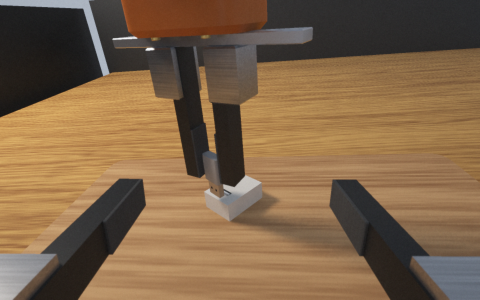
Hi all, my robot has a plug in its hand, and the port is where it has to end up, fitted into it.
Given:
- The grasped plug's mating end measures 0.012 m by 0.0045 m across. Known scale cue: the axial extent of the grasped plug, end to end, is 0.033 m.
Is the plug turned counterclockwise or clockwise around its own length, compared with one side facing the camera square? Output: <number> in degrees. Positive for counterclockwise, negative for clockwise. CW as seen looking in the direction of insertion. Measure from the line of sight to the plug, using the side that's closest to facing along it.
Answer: 34
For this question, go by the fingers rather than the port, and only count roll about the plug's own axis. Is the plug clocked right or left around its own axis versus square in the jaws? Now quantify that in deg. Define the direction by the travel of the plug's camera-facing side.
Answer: 18 degrees left
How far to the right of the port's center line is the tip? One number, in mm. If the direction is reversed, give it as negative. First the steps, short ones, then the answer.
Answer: Tip at (217, 193), port at (224, 191)
Gap along the axis ≈ 5.9 mm
Pushed straight in, it lands at (218, 200)
Its miss has a component of 7.3 px left
Scale that way ≈ 1.29 px/mm
Offset = 7.3 / 1.29 = 5.7 mm
Answer: -5.7
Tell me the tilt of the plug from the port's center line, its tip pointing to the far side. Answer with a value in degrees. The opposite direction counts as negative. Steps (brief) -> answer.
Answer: Tip at (217, 193)
30 mm back along its center line: (212, 158)
If it were straight, that would be at (212, 158)
The difference has a component of 0.0 px to the far side
At about 0.67 px/mm, that's 0.0 / 0.67 = 0.0 mm
Its top leans asin(0.0 / 30) = 0° that way
Answer: 0
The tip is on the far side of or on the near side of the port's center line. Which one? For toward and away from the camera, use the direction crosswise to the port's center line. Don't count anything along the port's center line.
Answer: near side
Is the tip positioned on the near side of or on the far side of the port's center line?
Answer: near side
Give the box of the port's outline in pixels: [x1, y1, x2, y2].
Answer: [216, 187, 232, 196]
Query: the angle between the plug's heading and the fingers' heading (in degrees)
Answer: 0
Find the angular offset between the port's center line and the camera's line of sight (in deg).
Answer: 55
